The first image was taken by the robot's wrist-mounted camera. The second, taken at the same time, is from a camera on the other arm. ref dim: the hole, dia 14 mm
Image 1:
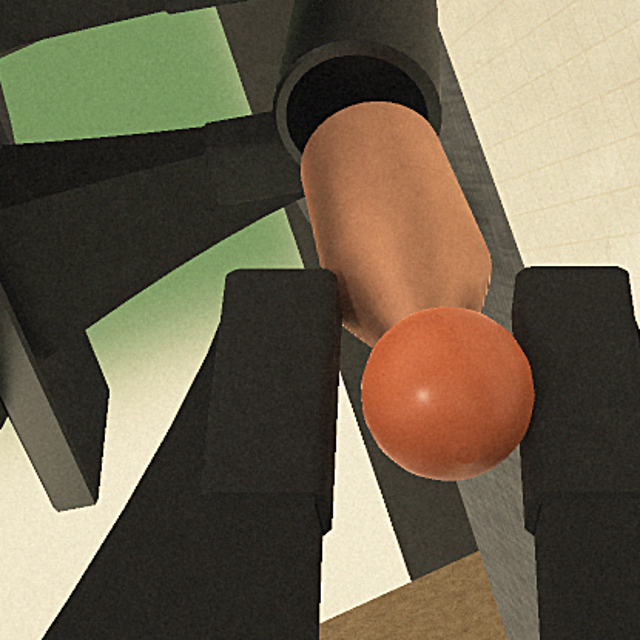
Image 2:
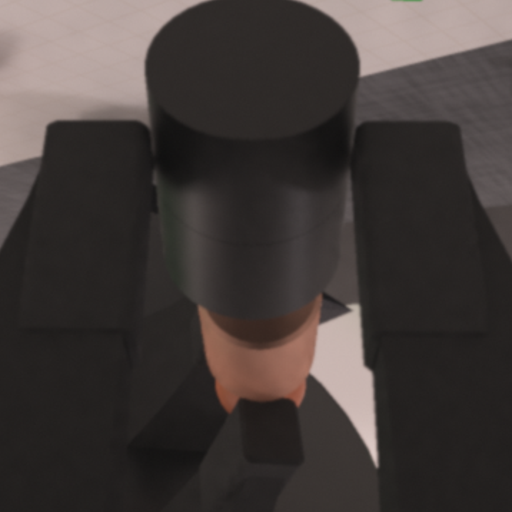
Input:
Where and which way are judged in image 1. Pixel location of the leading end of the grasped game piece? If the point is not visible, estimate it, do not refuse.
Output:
x=371, y=163
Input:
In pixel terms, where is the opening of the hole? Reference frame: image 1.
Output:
x=357, y=119
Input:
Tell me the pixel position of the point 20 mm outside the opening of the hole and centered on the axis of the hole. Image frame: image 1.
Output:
x=346, y=240
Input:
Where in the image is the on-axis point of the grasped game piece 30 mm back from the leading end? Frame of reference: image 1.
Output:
x=444, y=383
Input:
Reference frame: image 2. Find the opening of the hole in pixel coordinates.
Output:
x=251, y=245
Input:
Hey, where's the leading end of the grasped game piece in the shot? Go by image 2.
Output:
x=259, y=287
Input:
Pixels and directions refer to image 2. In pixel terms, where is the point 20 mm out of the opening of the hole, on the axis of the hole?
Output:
x=251, y=355
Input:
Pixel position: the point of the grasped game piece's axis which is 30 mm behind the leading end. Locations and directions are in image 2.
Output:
x=260, y=377
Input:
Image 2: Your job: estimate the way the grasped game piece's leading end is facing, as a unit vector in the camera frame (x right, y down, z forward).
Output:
[-0.04, -0.55, -0.83]
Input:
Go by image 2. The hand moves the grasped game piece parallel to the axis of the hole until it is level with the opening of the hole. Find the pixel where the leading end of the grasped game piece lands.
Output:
x=259, y=230
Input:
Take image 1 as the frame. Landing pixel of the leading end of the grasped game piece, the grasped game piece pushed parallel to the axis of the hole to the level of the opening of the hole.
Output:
x=374, y=110
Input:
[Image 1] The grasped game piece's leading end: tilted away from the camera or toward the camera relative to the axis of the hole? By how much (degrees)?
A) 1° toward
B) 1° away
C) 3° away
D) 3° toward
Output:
C
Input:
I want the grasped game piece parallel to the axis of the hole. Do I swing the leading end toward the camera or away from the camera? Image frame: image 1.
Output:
toward
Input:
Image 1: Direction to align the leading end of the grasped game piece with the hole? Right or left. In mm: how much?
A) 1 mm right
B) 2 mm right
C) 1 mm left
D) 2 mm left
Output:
D
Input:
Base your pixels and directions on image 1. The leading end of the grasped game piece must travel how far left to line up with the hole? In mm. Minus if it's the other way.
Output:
2
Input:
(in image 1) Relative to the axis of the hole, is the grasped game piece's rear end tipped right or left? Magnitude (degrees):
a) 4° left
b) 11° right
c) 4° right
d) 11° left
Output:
b
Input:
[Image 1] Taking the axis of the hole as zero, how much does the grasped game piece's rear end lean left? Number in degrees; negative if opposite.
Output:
-11
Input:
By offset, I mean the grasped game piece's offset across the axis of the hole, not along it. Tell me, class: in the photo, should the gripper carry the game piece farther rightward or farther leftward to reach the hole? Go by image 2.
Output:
It should carry it farther leftward.
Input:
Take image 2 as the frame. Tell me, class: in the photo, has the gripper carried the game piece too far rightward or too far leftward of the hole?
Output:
It has carried it too far rightward.
